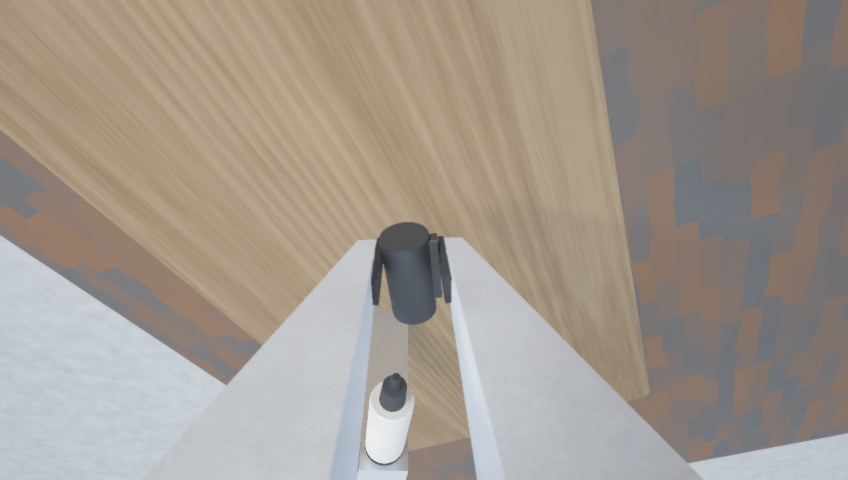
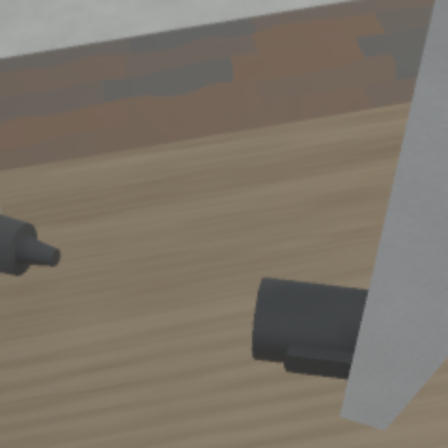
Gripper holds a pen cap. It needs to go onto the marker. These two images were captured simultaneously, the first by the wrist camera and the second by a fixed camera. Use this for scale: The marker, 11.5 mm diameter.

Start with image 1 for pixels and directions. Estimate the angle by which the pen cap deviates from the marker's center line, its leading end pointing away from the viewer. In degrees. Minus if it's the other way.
-3
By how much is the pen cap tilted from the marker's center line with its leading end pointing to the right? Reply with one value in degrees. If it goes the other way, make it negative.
13
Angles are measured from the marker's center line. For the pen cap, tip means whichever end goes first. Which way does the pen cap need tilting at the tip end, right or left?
Left
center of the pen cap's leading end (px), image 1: [414, 308]
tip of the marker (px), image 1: [396, 376]
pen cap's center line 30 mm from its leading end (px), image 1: [404, 236]
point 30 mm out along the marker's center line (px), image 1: [404, 330]
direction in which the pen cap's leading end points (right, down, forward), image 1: [0.09, 0.81, 0.58]
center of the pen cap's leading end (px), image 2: [258, 318]
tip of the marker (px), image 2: [56, 257]
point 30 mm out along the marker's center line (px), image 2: [201, 294]
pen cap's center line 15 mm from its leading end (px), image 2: [342, 328]
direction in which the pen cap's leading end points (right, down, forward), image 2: [-0.99, -0.12, 0.09]
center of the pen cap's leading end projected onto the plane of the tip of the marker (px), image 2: [50, 265]
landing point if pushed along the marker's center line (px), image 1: [401, 376]
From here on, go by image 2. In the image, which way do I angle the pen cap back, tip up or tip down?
Tip up
